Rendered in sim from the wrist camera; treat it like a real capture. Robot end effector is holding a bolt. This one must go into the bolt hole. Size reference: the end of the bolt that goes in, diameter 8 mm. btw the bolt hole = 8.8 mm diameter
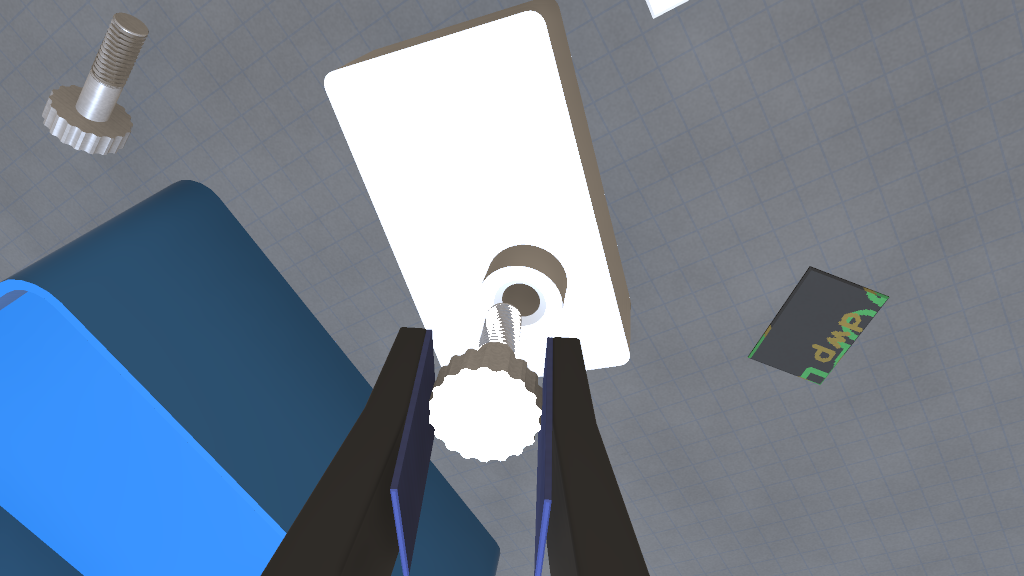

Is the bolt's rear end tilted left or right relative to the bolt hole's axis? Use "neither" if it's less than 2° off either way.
Right
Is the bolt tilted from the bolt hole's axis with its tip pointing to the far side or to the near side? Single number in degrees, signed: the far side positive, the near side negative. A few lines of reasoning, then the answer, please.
Tip at [504, 318]
30 mm back along its center line: [487, 398]
If it were straight, that would be at [473, 409]
The difference has a component of 14.0 px to the near side
At about 4.34 px/mm, that's 14.0 / 4.34 = 3.2 mm
Its rear end leans asin(3.2 / 30) = 6° that way, so its tip points to the far side
Final answer: +6
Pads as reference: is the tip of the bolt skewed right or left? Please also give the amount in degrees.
Right, 2°
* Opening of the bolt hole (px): [519, 303]
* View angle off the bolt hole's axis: 33°
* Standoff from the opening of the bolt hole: 7.5 mm
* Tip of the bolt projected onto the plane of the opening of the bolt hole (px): [510, 300]
